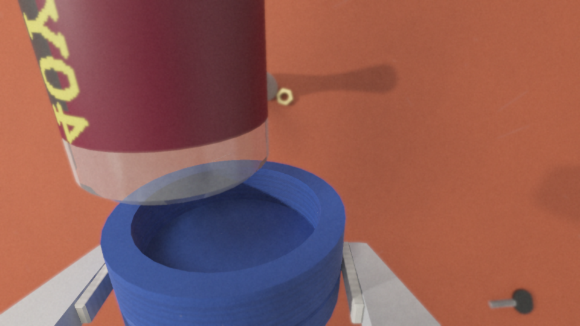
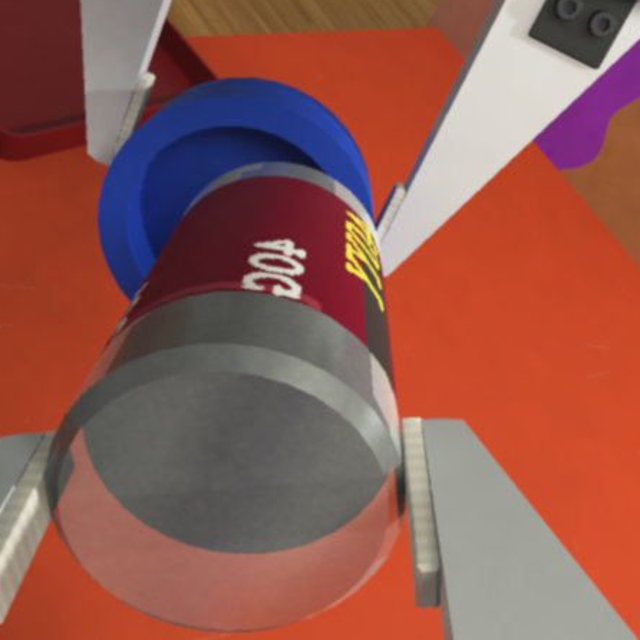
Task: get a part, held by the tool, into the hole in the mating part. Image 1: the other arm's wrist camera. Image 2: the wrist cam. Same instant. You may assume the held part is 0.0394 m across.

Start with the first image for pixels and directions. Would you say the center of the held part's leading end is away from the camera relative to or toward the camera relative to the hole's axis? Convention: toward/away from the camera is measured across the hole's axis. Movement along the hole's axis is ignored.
toward
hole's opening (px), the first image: [230, 206]
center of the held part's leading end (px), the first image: [181, 162]
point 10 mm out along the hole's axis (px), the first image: [226, 171]
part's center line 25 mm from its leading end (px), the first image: [162, 43]
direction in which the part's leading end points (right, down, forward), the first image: [0.00, 0.91, 0.42]
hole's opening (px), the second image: [237, 233]
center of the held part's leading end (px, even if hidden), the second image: [279, 256]
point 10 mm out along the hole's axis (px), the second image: [230, 251]
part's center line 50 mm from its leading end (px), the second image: [248, 402]
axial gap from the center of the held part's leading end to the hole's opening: 14.6 mm
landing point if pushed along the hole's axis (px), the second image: [284, 230]
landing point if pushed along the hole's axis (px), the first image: [189, 217]
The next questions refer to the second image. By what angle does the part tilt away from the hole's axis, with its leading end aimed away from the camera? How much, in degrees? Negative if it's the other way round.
0
